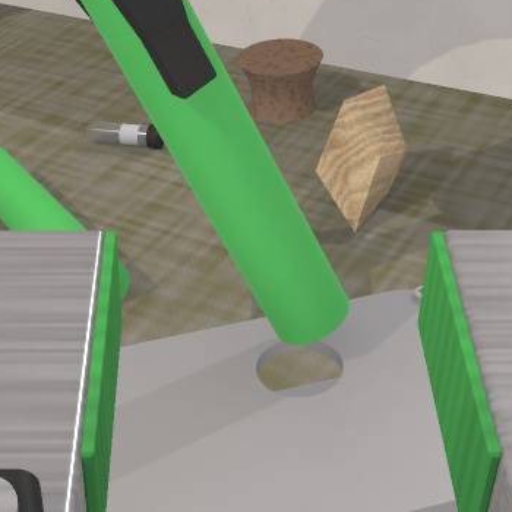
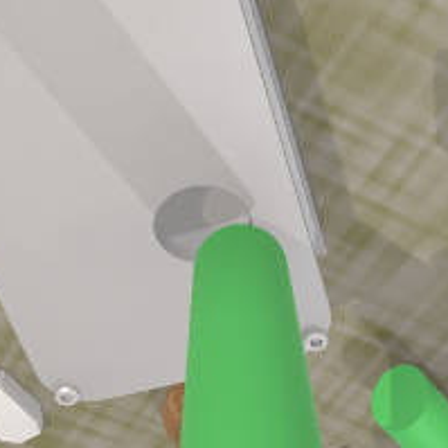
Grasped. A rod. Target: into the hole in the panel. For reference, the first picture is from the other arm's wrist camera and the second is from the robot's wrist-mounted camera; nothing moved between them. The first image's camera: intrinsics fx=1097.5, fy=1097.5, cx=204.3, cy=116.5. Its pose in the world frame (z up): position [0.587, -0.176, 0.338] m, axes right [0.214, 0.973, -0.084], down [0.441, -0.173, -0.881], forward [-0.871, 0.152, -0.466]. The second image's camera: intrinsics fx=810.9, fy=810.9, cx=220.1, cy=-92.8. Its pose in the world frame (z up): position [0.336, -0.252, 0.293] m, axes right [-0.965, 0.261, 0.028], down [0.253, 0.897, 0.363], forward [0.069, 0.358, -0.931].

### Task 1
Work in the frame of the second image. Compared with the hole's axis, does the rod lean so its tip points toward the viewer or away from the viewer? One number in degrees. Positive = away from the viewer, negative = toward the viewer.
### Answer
21

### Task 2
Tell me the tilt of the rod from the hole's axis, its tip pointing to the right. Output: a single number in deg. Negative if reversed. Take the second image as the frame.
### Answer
1

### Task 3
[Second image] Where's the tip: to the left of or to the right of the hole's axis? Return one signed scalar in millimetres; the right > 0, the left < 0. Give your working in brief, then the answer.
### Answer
Tip at [240, 271], hole at [202, 225]
Gap along the axis ≈ 10.1 mm
Pushed straight in, it lands at [238, 237]
Its miss has a component of 35.4 px to the right
Scale that way ≈ 4.3 px/mm
Offset = 35.4 / 4.3 = 8.2 mm
=> 8.2

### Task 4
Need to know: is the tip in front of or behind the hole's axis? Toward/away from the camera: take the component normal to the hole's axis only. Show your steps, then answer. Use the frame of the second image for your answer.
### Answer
The second image: tip at [240, 271], hole at [202, 225]
The first image: tip at [311, 315], hole at [299, 366]
Let g be the gap along the axis, d the offset away from the second image's camera, and s the offset to the right in the second image
s ≈ 8.2 mm
In the second image it looks 9.7 mm out along the axis: 0.68 g + 0.73 d - 0.02 s = 9.7
In the first image it looks 4.0 mm across the axis (right is positive): 1.0 d - 0.02 s = 4.0
Solving: g = 10.0 mm, d = 4.2 mm
=> Behind

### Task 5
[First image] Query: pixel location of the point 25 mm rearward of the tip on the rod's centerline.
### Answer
[272, 245]

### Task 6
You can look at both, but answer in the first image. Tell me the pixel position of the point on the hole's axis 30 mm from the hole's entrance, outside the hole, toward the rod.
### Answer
[294, 273]

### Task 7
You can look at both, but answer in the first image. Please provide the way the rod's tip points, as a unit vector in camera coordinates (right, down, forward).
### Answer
[0.44, 0.79, 0.43]

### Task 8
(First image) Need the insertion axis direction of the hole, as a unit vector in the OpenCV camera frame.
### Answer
[0.08, 0.88, 0.47]

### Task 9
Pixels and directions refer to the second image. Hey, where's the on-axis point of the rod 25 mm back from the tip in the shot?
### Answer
[244, 330]

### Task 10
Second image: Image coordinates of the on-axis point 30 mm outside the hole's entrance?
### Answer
[203, 335]

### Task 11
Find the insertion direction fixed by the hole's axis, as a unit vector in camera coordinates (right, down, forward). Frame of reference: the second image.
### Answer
[-0.03, -0.36, 0.93]

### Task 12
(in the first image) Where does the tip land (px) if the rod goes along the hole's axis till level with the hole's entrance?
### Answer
[313, 345]

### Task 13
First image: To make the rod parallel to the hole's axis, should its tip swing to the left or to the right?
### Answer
Left

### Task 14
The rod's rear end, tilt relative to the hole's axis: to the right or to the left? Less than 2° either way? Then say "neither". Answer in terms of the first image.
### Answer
Left

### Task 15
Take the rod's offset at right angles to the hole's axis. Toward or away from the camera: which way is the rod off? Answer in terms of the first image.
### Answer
Away from the camera
